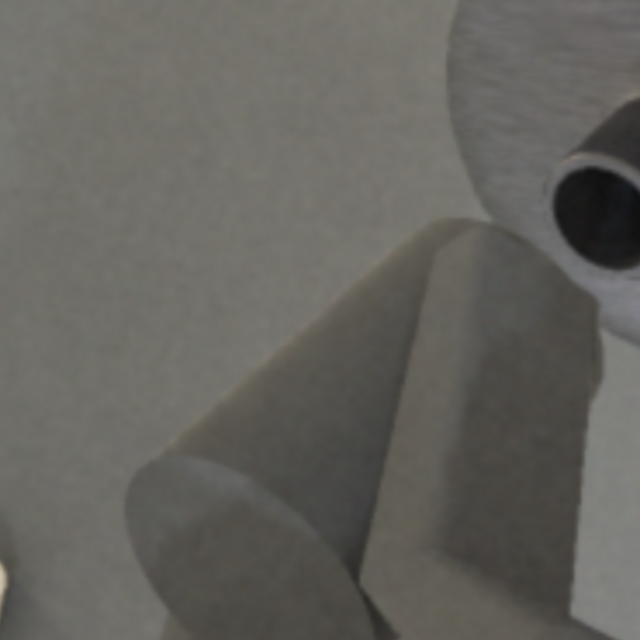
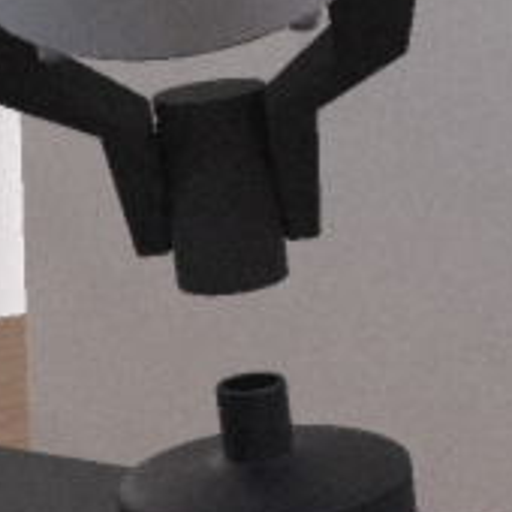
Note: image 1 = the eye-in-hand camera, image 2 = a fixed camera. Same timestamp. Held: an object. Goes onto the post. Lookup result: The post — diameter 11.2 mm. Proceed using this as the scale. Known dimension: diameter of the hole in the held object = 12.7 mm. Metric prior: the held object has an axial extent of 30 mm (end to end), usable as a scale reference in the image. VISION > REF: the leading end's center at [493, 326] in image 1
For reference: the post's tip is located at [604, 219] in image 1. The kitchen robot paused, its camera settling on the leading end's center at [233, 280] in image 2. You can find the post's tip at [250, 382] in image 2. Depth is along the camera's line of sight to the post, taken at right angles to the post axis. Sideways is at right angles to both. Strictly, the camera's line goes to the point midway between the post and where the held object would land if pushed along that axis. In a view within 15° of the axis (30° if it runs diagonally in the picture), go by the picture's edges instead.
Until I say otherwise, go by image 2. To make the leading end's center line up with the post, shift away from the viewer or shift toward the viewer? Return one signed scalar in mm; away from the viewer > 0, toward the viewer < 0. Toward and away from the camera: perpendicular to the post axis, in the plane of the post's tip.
-0.4
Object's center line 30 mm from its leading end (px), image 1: [247, 579]
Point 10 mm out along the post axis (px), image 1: [545, 280]
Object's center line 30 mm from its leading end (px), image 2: [208, 92]
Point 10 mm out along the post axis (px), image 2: [242, 321]
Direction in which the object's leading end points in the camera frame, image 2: [0.15, 0.96, 0.25]
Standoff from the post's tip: 16.7 mm
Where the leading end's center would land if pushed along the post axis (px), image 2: [246, 382]
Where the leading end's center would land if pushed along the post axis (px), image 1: [596, 219]
